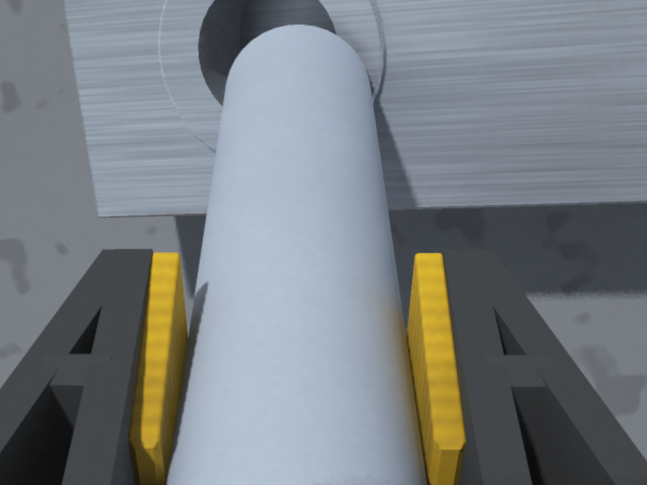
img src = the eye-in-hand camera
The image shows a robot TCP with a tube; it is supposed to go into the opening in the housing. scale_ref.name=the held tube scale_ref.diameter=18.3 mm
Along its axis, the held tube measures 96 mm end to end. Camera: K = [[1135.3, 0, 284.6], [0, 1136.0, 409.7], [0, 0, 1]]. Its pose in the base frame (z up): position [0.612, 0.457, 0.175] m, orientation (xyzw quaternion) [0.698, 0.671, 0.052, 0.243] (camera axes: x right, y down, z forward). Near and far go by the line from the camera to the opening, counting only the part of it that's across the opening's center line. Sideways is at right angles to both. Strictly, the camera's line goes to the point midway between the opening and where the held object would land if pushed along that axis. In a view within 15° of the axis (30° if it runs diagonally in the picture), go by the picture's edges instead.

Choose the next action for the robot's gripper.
Swing the tube's tail end 16 deg up in the image and 7 deg farther from the camera, pivoting on its tip. Move the tube 7 mm up in the image and 2 mm farther from the camera. Then guide it straight in.

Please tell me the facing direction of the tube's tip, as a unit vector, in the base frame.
[-0.21, -0.22, -0.95]

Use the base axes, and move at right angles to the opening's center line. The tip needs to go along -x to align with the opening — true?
Yes

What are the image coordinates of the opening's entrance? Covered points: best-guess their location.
(267, 53)

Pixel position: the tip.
(298, 98)

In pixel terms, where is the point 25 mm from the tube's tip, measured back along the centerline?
(297, 181)

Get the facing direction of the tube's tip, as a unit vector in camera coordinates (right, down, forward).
[0.01, -0.58, 0.81]

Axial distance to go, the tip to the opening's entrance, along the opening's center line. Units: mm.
3 mm

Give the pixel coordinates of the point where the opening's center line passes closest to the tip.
(261, 56)

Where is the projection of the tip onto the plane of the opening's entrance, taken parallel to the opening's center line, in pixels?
(303, 94)

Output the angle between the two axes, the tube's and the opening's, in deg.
18
